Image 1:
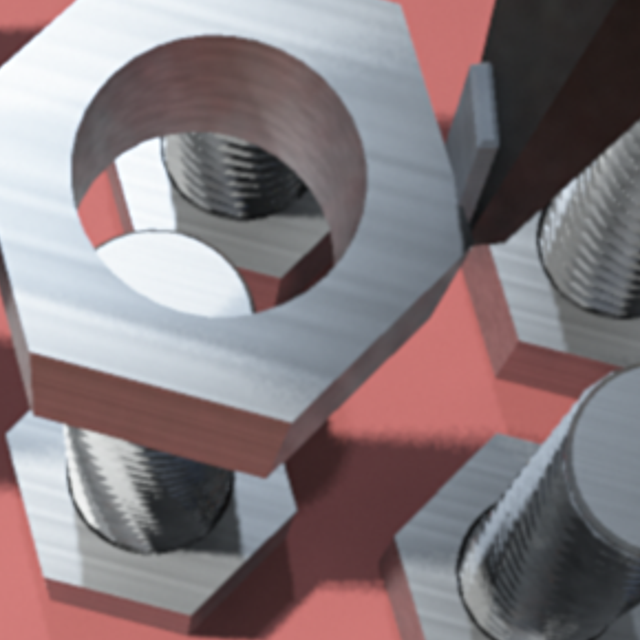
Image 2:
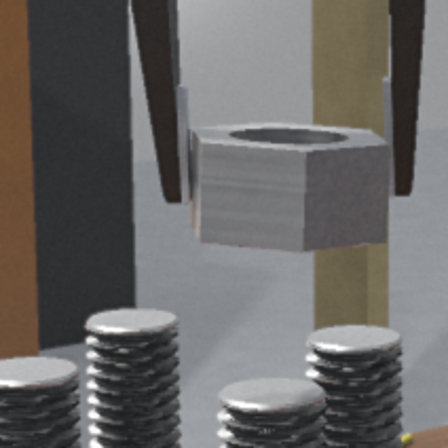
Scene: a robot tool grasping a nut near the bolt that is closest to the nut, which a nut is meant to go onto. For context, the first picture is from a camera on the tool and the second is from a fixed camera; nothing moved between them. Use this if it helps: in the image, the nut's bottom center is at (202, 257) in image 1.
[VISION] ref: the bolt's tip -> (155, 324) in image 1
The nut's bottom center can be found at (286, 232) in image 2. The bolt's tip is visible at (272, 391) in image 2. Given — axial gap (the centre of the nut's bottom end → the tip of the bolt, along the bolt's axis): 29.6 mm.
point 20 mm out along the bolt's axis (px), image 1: (158, 249)
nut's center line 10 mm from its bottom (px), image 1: (211, 210)
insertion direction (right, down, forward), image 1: [-0.03, 0.18, 0.98]
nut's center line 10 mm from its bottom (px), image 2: (287, 176)
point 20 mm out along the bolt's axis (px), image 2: (270, 281)
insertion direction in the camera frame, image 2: [0.00, 0.98, 0.17]
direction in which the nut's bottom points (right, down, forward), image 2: [-0.04, 0.98, 0.17]
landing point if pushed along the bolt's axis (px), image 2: (288, 397)
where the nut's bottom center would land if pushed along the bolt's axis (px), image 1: (191, 366)
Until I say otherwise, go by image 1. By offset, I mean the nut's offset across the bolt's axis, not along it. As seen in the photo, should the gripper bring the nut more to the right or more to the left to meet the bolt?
It should bring it more to the left.
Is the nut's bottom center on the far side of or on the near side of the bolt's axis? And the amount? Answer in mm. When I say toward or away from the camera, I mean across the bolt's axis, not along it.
4 mm to the near side
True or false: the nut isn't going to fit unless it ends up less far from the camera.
False
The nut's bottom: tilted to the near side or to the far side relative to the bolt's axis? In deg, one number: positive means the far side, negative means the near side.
0
